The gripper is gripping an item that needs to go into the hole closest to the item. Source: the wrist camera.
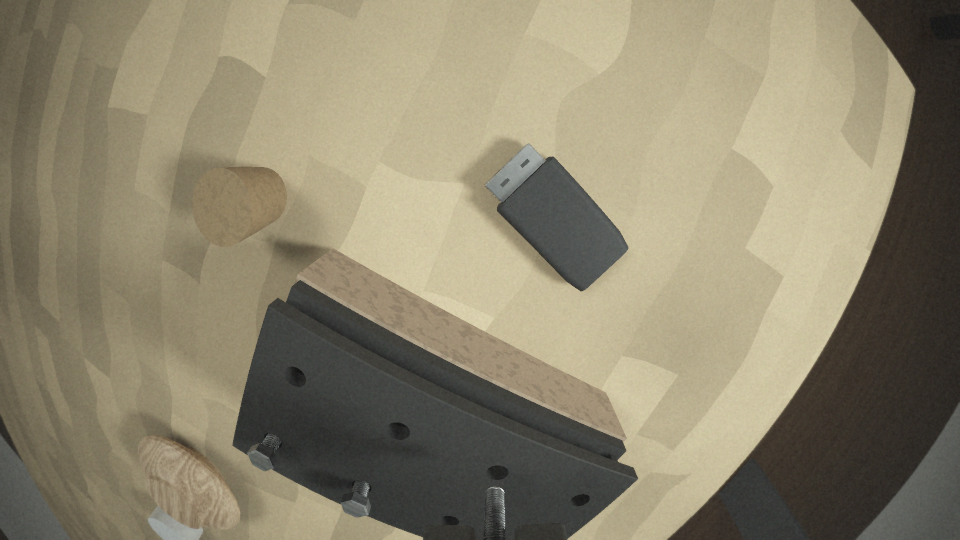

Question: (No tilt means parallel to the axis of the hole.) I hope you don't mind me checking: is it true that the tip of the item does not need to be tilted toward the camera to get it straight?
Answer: No
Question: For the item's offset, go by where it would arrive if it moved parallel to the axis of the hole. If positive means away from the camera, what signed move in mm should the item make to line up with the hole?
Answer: +6 mm
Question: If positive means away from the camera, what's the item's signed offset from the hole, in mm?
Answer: -6 mm
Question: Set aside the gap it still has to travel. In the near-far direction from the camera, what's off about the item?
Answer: It's too near the camera.
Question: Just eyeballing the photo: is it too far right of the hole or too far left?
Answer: It's too far left.
